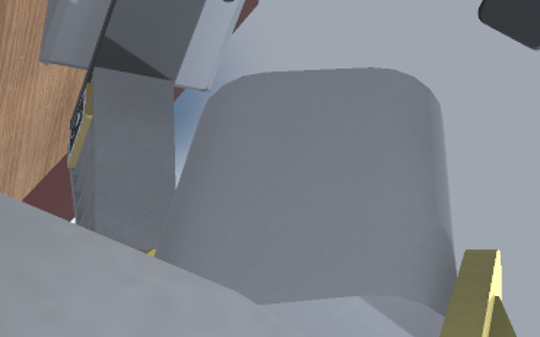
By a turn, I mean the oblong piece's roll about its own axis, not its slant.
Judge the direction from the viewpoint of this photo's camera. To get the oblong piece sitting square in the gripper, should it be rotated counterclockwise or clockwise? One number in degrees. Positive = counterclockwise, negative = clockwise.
+3.4

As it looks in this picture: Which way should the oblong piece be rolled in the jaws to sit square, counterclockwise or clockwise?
counterclockwise

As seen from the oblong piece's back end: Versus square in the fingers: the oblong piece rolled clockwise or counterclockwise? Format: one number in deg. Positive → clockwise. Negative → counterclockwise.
+3.4

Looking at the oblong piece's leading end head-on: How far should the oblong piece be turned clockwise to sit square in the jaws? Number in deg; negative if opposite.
+3.4
